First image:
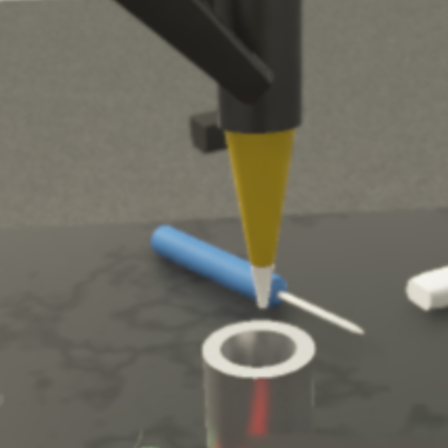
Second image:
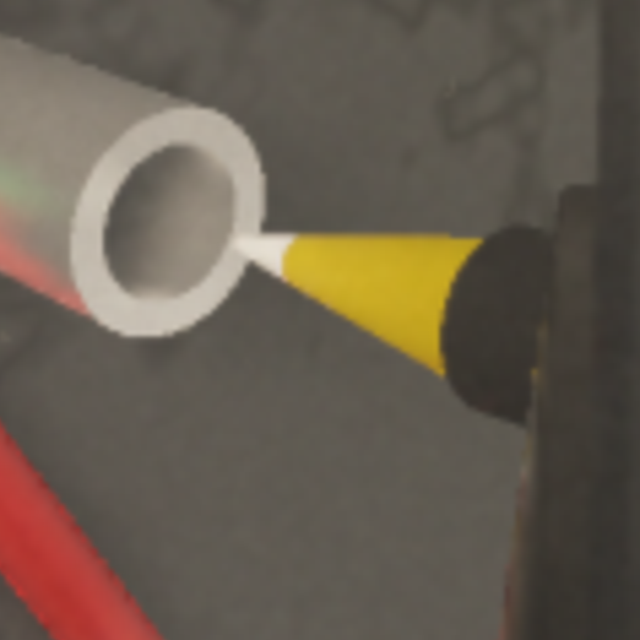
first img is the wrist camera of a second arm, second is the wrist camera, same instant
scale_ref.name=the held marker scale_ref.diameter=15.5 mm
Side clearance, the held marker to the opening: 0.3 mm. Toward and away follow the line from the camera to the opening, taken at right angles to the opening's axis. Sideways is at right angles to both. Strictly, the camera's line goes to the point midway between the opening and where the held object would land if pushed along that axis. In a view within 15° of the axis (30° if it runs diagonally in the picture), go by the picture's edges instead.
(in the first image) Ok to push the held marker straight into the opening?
Not yet. Swing the held marker's back end 6 degrees toward the camera, pivoting on its leading end. Shift the held marker 1.1 mm left. Then slide it straight in.
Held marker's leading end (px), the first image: (263, 306)
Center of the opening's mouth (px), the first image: (258, 348)
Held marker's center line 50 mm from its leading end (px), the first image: (258, 40)
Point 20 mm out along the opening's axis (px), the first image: (256, 258)
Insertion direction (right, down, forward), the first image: [0.05, 0.80, 0.59]
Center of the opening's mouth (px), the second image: (171, 222)
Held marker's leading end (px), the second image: (241, 243)
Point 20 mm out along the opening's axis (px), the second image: (304, 280)
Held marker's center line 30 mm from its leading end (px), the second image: (461, 305)
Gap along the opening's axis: 9.5 mm
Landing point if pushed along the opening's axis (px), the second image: (180, 217)
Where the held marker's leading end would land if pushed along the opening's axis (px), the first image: (263, 347)
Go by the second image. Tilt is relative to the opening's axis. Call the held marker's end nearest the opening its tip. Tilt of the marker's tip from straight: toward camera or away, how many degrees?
Away, 4°
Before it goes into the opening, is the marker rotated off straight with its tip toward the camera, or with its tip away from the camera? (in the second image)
It's rotated with its tip away from the camera.
